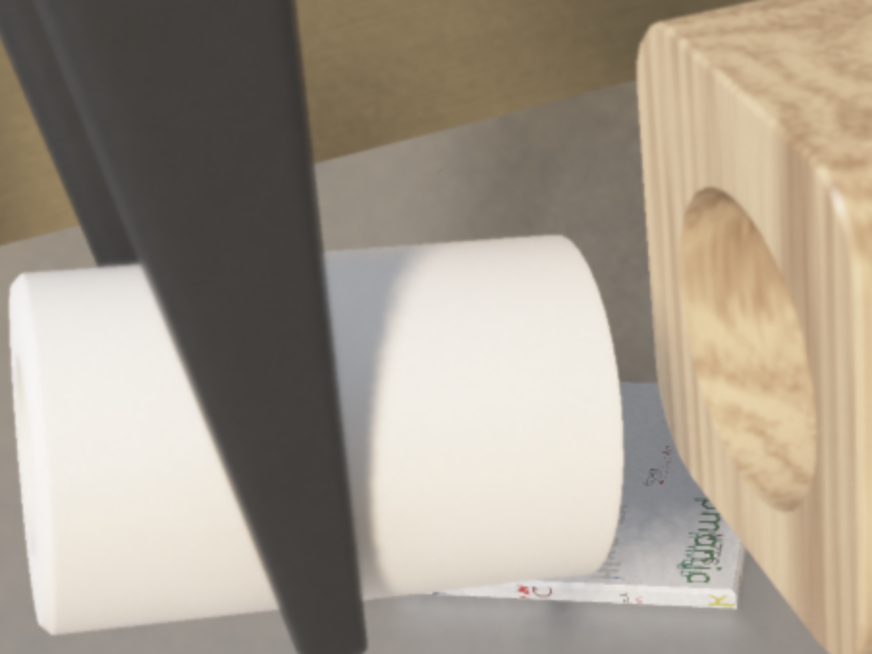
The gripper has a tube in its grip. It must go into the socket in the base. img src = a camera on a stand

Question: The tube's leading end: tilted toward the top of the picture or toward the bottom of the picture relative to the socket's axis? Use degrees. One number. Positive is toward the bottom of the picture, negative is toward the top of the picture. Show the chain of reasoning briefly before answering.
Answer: Leading end at (567, 404)
50 mm back along its center line: (54, 451)
If it were straight, that would be at (67, 532)
The difference has a component of 81.2 px toward the top of the picture
At about 10.7 px/mm, that's 81.2 / 10.7 = 7.6 mm
Its back end leans asin(7.6 / 50) = 9° that way, so its leading end points toward the bottom of the picture
So: 9

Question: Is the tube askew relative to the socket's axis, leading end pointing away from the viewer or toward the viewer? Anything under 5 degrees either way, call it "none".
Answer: none
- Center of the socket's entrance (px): (743, 349)
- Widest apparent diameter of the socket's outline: 333 px
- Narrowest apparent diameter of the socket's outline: 111 px
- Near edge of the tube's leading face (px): (619, 392)
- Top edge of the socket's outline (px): (701, 189)
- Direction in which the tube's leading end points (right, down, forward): [0.97, -0.08, 0.24]
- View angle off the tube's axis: 73 degrees
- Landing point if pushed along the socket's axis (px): (750, 357)
